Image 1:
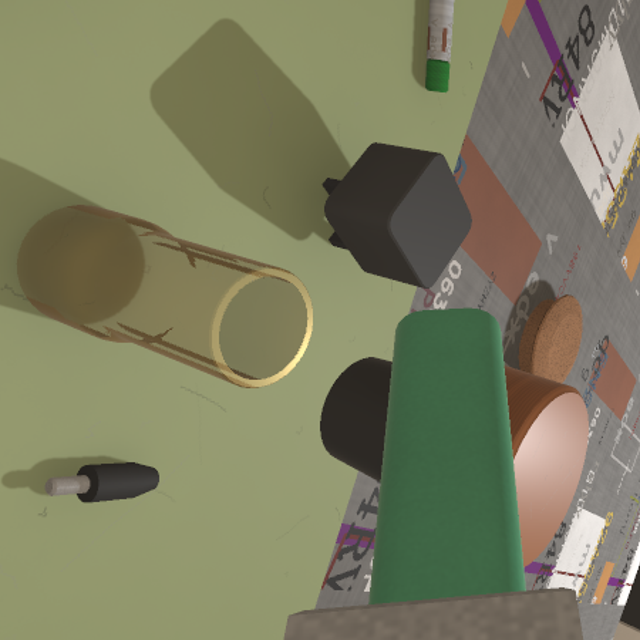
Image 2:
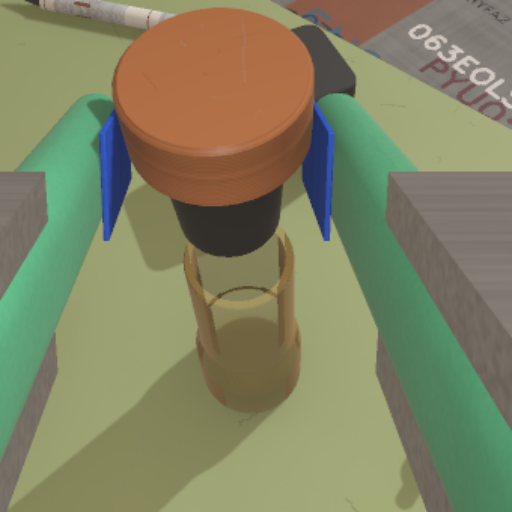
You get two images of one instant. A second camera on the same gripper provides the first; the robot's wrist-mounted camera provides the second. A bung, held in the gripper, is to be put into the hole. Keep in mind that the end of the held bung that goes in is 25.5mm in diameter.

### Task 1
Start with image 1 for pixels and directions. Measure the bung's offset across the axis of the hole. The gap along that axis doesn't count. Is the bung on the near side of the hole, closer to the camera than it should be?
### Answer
Yes
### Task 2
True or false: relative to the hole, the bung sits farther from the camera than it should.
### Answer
False
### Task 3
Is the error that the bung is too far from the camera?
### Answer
No
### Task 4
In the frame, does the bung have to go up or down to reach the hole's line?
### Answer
It has to go up in the frame.
